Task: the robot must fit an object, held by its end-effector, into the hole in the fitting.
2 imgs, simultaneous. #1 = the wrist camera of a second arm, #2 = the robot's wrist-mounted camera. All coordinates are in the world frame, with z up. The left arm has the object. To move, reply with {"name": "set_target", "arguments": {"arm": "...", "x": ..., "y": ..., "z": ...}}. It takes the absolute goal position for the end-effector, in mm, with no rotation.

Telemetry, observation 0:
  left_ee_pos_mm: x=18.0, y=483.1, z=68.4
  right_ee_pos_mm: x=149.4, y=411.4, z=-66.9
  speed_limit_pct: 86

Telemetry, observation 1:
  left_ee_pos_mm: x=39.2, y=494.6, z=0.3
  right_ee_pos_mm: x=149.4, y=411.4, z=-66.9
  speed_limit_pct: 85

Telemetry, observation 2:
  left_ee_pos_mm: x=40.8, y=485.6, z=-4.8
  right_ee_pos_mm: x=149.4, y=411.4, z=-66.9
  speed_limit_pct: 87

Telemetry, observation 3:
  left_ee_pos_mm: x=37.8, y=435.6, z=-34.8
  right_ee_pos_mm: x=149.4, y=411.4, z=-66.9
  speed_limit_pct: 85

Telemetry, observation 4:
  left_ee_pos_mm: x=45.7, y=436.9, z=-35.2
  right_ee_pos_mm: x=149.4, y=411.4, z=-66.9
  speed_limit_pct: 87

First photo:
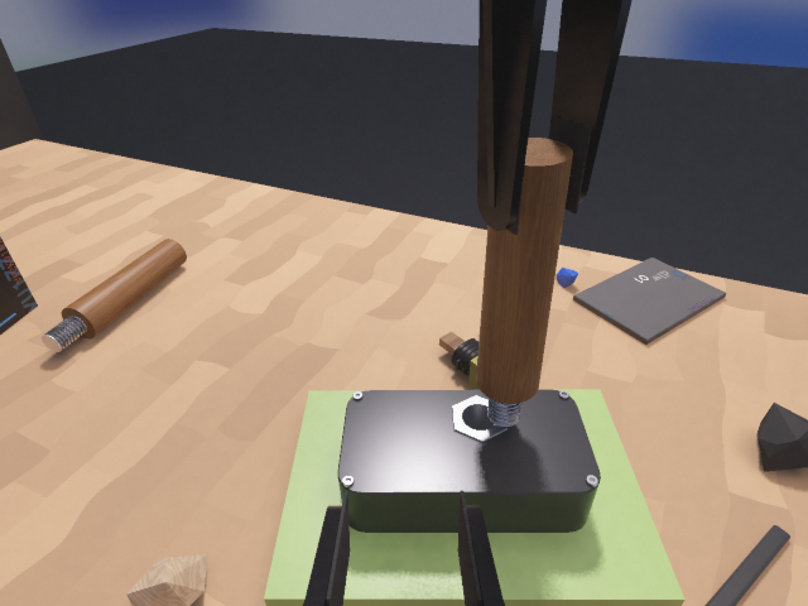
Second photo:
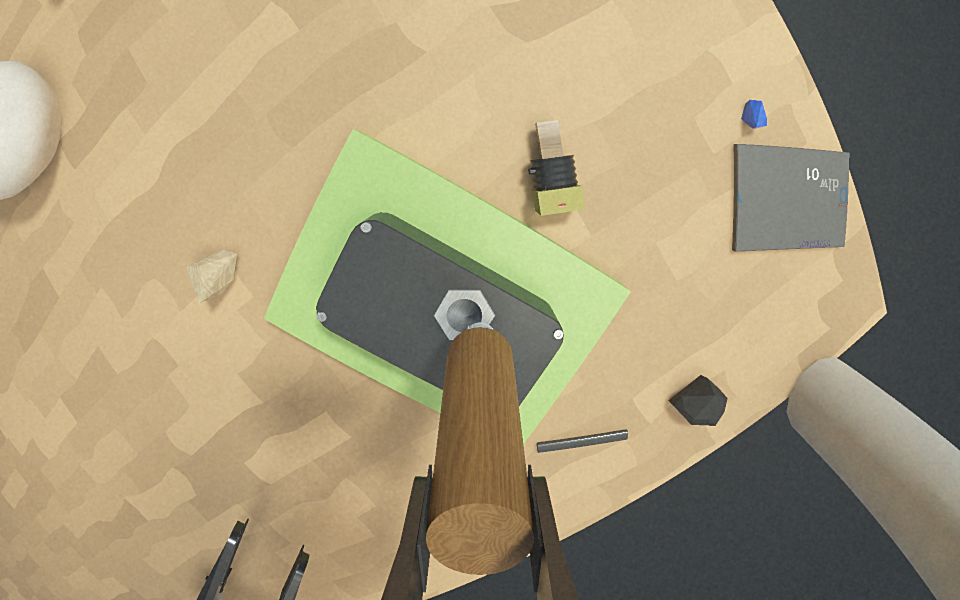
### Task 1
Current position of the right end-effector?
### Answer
x=149.4, y=411.4, z=-66.9
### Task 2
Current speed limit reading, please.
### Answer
87%
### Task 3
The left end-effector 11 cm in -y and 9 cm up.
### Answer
{"name": "set_target", "arguments": {"arm": "left", "x": 45.7, "y": 326.9, "z": 54.8}}
